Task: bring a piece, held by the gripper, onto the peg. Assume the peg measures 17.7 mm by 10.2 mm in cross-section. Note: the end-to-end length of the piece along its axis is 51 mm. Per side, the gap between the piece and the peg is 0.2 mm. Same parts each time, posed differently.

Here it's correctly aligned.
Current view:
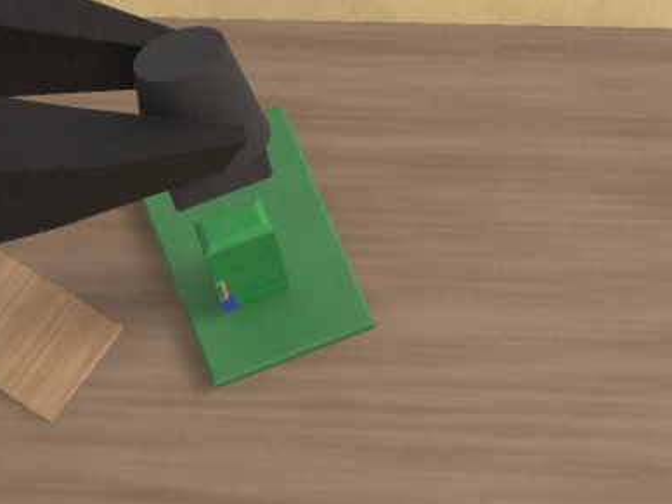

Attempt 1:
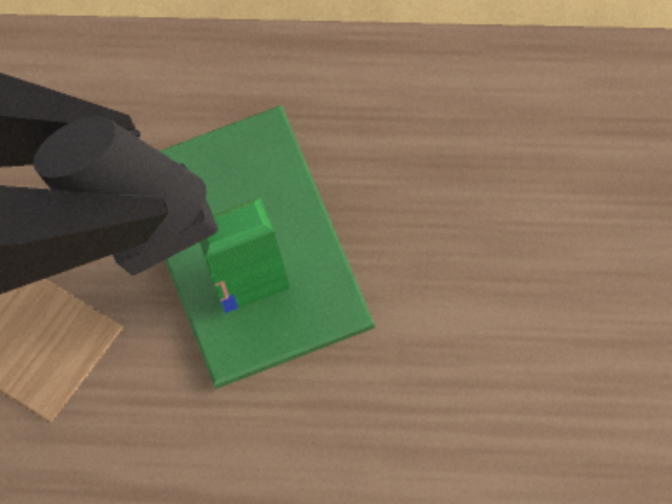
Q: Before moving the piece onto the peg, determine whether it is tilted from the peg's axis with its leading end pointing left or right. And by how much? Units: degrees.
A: Right, 14°
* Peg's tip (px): [232, 223]
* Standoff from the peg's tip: 9.5 mm

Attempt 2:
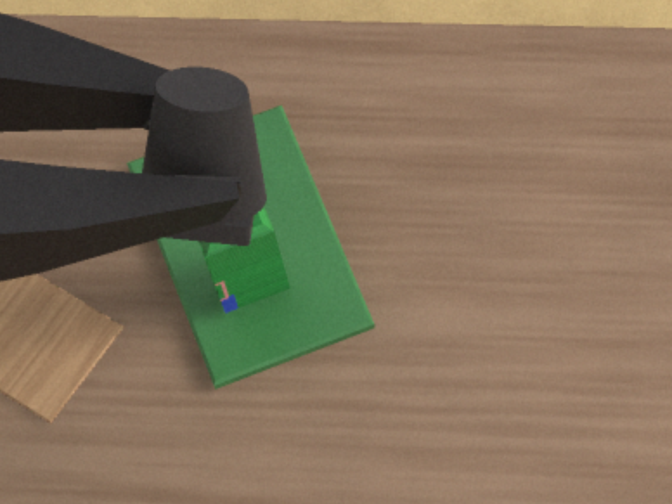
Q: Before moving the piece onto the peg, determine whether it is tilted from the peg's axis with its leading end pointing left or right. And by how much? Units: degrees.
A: Left, 9°
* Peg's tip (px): [232, 223]
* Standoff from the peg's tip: 10.5 mm

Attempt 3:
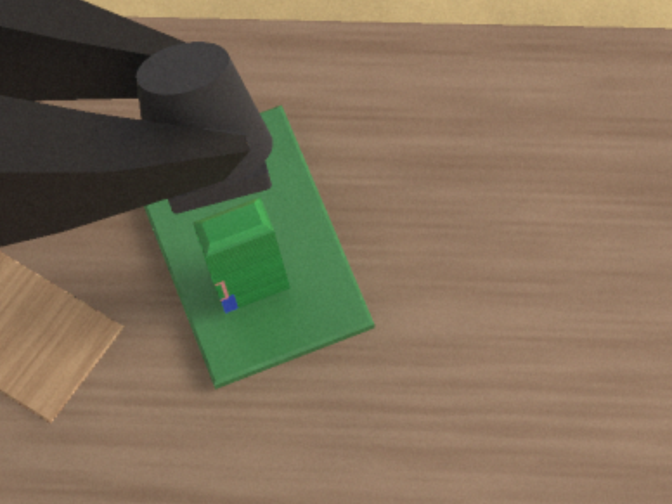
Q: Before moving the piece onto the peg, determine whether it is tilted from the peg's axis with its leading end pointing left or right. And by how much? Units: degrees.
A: 0°
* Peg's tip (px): [232, 223]
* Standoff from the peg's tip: 24.1 mm

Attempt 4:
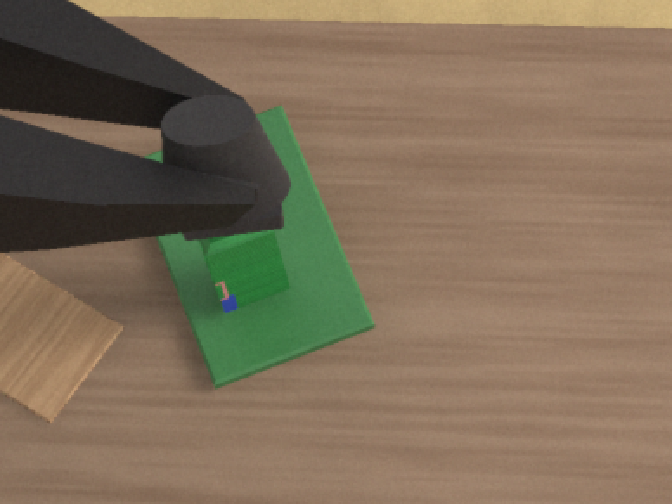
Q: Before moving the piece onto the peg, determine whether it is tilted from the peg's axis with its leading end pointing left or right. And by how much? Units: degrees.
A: Left, 1°
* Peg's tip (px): [232, 223]
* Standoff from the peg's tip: 12.8 mm

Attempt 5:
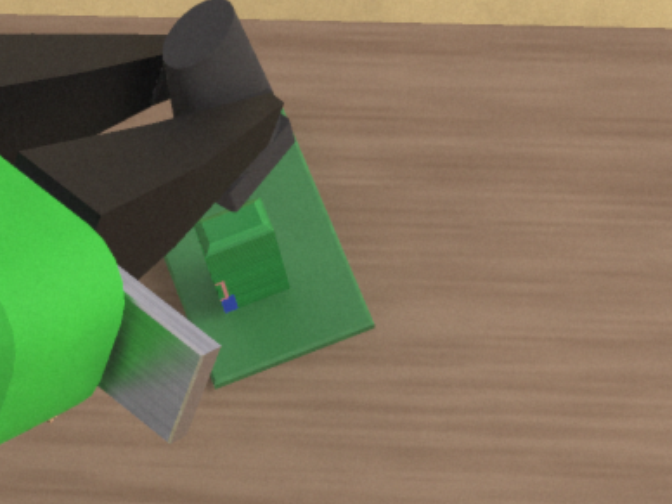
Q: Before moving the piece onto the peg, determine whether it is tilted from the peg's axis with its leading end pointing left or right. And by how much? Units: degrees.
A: Right, 1°
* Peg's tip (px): [232, 223]
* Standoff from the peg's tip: 25.6 mm

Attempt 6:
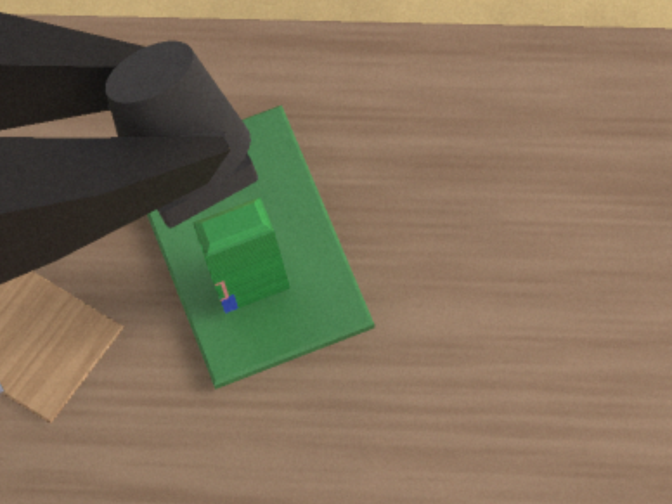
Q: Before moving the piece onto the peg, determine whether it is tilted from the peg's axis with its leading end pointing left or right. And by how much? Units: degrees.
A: Right, 3°
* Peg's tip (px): [232, 223]
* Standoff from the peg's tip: 30.3 mm
